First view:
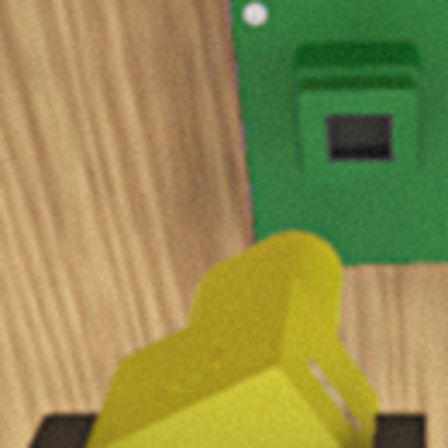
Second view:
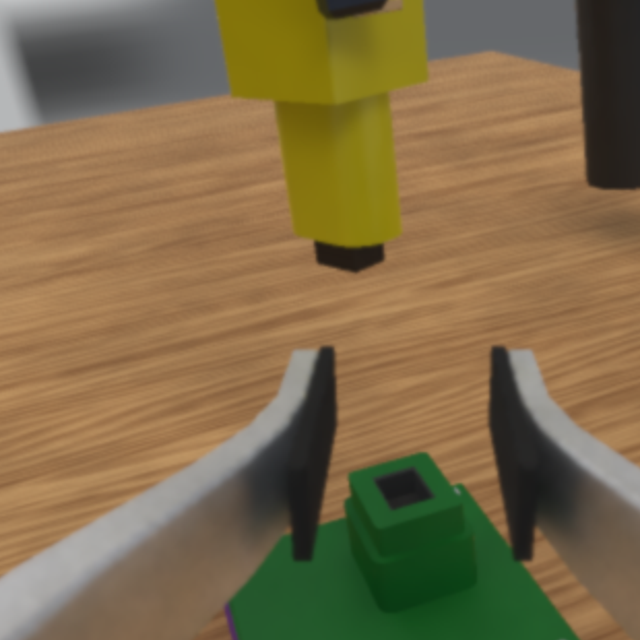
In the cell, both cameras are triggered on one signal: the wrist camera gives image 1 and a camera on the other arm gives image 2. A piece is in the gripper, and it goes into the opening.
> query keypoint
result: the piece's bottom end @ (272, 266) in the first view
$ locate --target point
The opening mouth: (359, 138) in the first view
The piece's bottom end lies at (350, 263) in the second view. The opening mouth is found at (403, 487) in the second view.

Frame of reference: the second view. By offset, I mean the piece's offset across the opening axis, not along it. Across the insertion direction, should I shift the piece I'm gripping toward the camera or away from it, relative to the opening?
I should shift it toward the camera.

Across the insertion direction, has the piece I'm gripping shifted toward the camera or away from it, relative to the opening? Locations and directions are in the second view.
It has shifted away from the camera.

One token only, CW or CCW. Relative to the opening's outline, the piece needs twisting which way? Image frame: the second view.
CW

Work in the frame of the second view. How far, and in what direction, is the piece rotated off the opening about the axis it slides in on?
28 degrees counterclockwise
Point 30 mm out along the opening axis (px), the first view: (359, 205)
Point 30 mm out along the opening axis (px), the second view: (389, 371)
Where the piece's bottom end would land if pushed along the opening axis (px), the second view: (377, 456)
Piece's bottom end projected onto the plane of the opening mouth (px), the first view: (286, 145)
